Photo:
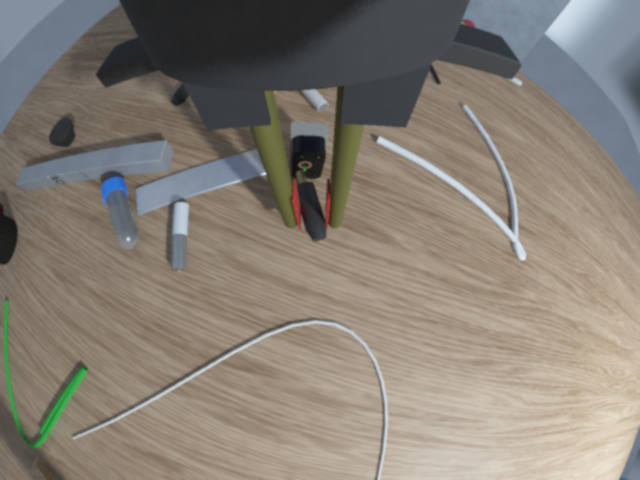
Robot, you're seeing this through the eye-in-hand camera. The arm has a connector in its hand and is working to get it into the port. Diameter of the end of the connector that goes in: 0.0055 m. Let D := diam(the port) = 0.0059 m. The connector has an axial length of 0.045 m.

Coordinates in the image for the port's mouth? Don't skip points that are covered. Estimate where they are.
[305, 165]
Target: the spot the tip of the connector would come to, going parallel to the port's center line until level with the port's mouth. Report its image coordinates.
[299, 164]
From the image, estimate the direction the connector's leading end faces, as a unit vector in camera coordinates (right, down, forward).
[-0.27, -0.93, 0.26]
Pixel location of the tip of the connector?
[299, 171]
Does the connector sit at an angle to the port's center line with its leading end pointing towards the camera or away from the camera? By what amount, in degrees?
Away, 1.5 deg
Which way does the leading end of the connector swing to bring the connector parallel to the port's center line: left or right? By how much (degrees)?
Right, 14.1 deg
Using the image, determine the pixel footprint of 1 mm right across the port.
1.6
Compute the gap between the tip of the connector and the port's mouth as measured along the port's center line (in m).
0.006 m
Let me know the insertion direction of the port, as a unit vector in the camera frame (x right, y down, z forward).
[-0.03, -0.97, 0.25]
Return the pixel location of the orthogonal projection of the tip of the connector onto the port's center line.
[305, 172]
